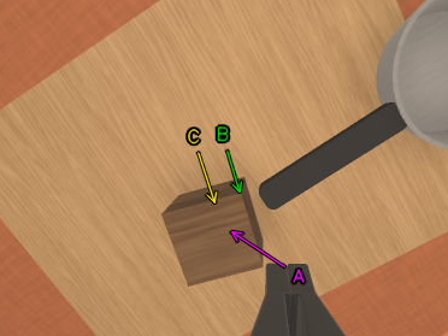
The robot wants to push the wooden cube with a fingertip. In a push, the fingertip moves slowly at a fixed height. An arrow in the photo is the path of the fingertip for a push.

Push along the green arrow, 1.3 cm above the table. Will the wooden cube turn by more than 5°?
Yes
